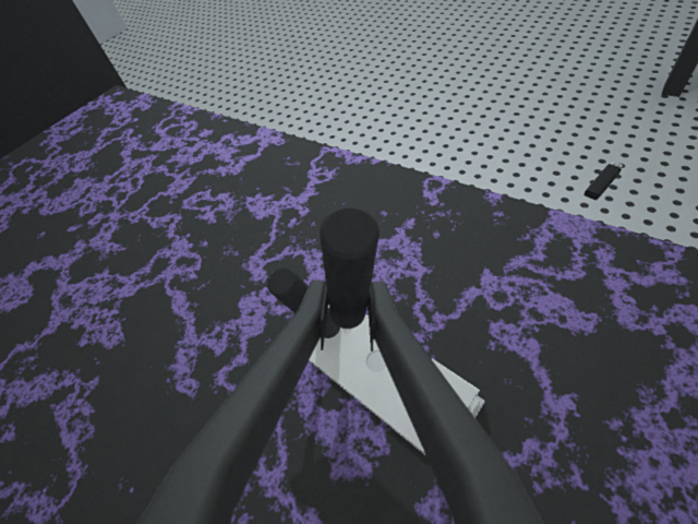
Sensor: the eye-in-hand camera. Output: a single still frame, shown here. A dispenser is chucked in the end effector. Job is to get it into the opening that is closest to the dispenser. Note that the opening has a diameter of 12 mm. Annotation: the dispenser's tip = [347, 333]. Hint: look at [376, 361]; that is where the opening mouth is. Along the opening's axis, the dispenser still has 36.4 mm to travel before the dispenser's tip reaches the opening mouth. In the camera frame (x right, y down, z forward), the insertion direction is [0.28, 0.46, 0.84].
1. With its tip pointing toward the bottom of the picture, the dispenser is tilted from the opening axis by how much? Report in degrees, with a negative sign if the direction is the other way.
-3.9
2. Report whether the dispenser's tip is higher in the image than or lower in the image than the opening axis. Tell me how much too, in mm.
Higher, 5 mm
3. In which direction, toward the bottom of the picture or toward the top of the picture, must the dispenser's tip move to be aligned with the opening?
Down
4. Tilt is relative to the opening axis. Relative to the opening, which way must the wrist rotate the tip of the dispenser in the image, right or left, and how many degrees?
Right, 16.7 degrees
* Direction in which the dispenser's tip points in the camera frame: [-0.01, 0.42, 0.91]
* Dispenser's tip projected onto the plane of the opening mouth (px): [365, 352]
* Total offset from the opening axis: 8 mm
